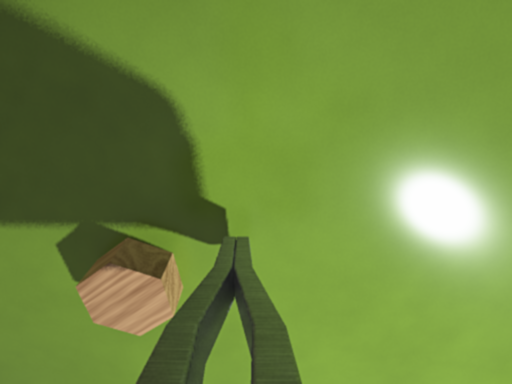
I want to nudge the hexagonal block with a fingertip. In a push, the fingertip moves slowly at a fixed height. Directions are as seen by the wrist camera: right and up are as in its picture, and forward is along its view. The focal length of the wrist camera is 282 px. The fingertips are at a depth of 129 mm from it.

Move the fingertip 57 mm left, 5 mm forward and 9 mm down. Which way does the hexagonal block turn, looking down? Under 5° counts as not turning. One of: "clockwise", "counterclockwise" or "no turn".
counterclockwise

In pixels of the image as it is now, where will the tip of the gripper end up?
[118, 270]
